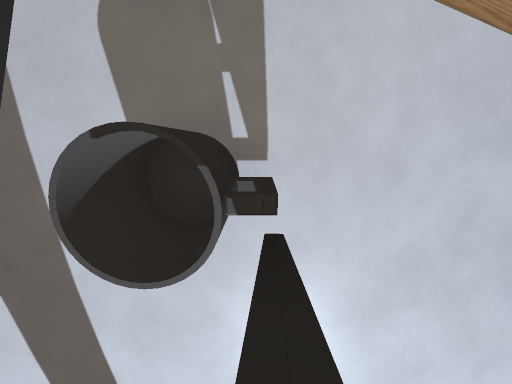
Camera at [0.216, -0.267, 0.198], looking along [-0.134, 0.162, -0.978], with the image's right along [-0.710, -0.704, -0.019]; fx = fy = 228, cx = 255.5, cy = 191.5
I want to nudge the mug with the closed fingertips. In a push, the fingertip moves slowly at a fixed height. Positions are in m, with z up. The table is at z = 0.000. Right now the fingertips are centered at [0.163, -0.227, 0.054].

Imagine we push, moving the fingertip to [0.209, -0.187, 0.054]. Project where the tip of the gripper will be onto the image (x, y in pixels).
[183, 237]

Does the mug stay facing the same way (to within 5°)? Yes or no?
No
